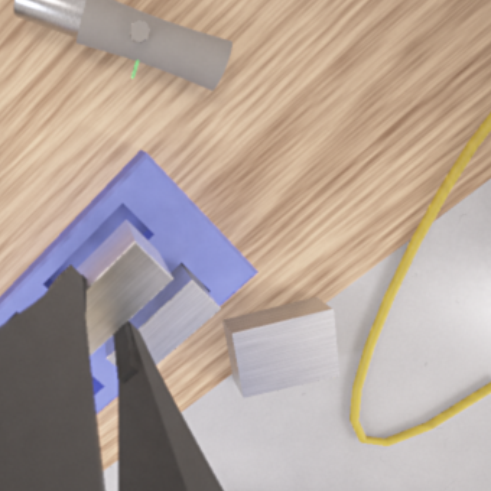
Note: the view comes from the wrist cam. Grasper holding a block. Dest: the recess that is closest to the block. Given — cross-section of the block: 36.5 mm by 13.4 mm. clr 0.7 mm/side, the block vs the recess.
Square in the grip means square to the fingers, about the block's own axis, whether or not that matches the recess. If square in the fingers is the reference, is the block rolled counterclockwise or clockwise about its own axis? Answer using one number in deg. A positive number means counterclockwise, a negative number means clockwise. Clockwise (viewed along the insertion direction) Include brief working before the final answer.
Across its leading end, its midline runs from [57, 317] to [142, 234]
Square in the fingers, that would run from [56, 316] to [143, 236]
So it's rolled about 2° counterclockwise
Answer: +2
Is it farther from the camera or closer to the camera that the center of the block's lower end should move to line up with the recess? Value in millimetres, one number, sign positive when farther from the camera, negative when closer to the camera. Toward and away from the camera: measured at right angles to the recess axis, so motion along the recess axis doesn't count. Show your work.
Leading end at [98, 277], recess at [97, 259]
Gap along the axis ≈ 14.4 mm
Pushed straight in, it lands at [97, 264]
Its miss has a component of 4.6 px farther from the camera
Scale that way ≈ 2.93 px/mm
Offset = 4.6 / 2.93 = 1.6 mm
Answer: -1.6
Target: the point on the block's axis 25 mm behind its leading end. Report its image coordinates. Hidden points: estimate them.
[100, 306]
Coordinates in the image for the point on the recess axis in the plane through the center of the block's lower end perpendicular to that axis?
[98, 272]
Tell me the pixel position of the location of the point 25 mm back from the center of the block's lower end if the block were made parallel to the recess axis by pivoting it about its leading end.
[100, 307]
